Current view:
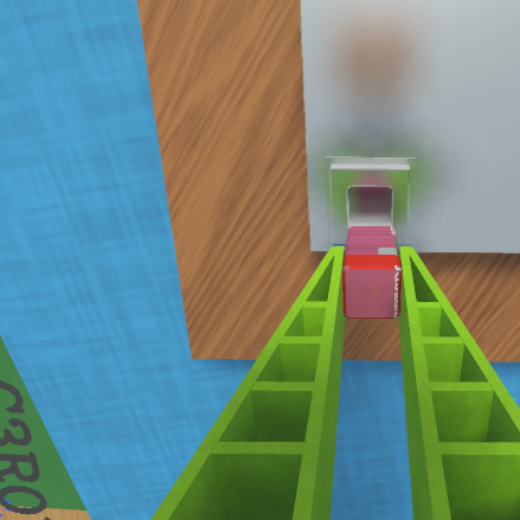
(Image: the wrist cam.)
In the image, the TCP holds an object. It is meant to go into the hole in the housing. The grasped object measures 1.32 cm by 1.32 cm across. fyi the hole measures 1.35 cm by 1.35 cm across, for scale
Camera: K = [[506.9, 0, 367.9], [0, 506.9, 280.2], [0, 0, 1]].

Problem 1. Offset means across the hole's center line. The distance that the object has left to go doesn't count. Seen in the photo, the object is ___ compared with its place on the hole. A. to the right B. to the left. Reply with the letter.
A
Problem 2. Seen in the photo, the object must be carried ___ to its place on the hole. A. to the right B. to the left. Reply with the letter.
B
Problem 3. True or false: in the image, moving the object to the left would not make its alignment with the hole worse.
True
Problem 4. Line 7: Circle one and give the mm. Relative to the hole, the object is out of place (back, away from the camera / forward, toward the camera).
Back, away from the camera, 7 mm
